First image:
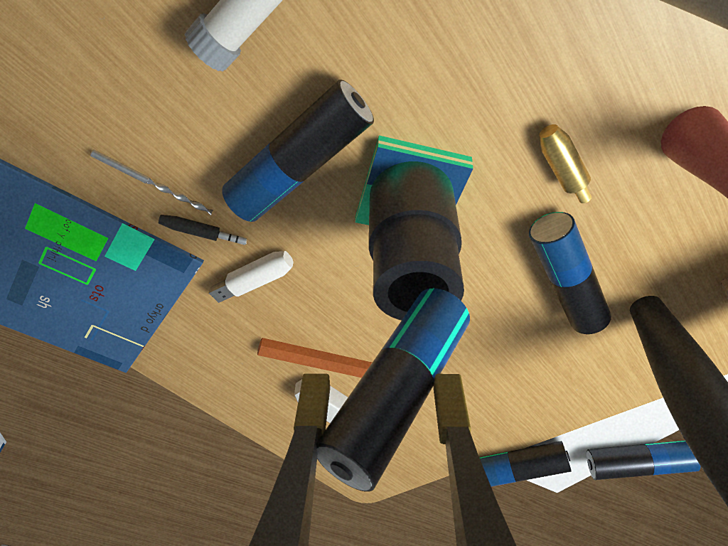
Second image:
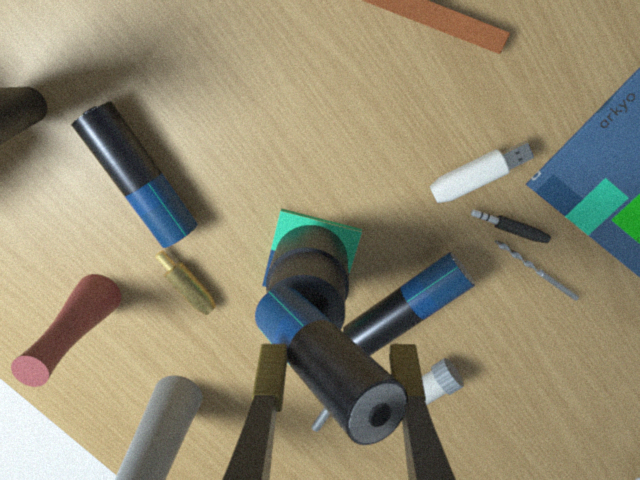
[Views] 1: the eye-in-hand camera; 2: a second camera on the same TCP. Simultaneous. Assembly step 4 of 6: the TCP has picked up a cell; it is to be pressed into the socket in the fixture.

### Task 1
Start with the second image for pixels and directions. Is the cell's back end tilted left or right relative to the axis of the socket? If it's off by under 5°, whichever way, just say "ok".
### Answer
Right
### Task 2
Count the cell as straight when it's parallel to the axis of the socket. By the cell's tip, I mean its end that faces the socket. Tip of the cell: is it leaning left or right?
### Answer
Left.
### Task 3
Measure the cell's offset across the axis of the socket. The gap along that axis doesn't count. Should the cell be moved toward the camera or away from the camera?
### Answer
away from the camera
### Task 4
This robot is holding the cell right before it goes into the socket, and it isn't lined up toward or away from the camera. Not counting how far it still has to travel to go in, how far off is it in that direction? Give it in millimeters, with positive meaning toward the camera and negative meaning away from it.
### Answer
+1.7 mm
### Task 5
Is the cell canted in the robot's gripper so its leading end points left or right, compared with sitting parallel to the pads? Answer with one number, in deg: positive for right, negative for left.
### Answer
-29
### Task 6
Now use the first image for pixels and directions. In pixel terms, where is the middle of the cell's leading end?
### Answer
(443, 309)
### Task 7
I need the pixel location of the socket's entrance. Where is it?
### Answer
(418, 293)
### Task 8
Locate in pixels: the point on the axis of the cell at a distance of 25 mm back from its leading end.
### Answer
(413, 357)
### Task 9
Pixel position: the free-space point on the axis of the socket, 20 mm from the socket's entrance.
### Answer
(421, 336)
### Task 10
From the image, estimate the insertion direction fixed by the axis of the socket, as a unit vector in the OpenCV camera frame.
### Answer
[0.02, -0.70, 0.71]
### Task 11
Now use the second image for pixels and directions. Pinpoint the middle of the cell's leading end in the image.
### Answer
(279, 311)
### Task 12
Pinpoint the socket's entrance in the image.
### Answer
(303, 313)
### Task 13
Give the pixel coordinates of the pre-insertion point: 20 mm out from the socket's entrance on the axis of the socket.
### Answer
(300, 338)
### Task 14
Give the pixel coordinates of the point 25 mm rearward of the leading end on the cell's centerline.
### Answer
(307, 340)
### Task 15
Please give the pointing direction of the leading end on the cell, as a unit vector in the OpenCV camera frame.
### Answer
[-0.46, -0.30, 0.83]
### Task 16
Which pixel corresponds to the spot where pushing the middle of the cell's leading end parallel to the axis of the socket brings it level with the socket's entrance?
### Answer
(280, 305)
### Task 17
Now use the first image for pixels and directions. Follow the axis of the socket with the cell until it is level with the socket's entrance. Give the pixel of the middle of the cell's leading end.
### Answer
(442, 299)
